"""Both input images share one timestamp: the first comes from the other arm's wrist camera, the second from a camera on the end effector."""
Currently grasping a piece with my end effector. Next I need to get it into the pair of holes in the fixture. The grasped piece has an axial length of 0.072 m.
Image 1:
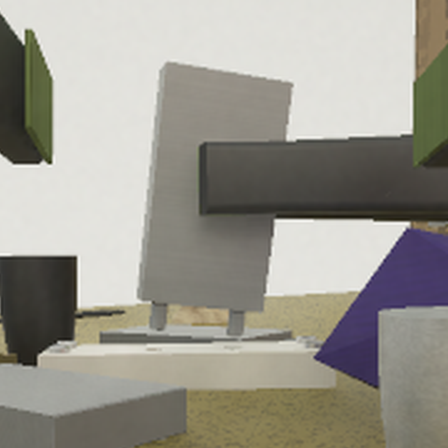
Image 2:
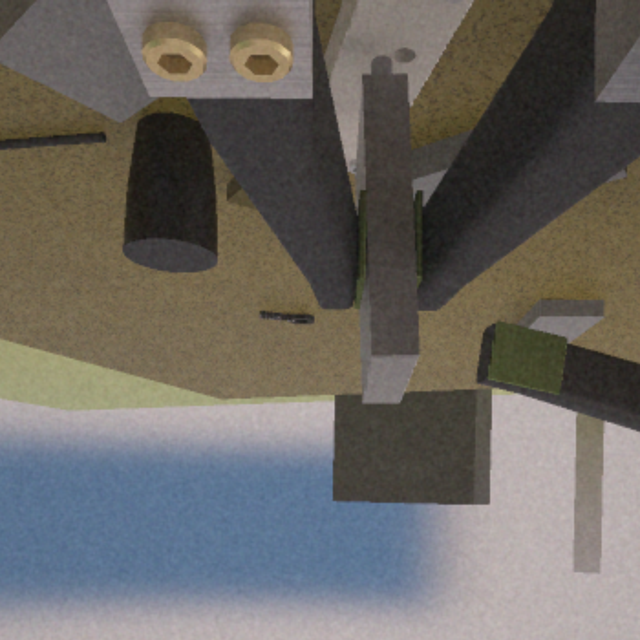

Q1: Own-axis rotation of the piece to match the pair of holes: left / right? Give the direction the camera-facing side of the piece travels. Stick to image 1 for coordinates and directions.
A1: left

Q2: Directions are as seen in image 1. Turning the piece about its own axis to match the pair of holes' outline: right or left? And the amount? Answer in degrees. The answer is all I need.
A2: 13° left

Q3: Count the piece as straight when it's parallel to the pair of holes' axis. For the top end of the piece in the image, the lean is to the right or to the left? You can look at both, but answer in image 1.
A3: right

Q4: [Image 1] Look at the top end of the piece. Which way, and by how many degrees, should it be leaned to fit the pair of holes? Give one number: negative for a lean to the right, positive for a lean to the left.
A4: +8°

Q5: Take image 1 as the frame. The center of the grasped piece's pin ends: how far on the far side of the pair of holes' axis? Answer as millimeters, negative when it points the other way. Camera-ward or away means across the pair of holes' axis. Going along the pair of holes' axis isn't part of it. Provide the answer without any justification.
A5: 3

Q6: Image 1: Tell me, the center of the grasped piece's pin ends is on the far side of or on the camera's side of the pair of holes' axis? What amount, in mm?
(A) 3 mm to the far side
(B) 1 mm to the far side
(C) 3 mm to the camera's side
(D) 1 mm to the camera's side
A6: A

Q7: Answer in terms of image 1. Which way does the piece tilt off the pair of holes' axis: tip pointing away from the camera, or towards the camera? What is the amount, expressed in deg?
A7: 1° away

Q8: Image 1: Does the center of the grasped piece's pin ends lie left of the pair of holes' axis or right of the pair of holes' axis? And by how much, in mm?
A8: 1 mm right

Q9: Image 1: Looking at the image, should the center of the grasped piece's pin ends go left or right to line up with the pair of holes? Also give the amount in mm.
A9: 1 mm left
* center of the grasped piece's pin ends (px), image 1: [196, 333]
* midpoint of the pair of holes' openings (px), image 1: [193, 348]
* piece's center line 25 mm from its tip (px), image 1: [206, 246]
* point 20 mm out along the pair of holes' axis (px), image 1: [191, 278]
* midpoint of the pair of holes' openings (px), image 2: [388, 86]
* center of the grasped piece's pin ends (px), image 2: [377, 99]
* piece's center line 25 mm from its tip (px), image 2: [380, 194]
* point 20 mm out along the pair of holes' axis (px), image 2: [386, 167]
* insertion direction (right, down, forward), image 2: [0.02, -1.00, 0.00]
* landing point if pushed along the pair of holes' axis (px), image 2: [377, 82]
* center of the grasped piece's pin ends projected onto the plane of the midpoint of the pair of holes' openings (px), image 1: [196, 347]

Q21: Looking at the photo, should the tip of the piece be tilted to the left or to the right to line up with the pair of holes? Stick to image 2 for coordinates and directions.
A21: To the right.

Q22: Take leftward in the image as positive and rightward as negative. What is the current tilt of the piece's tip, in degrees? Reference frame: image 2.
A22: 3°
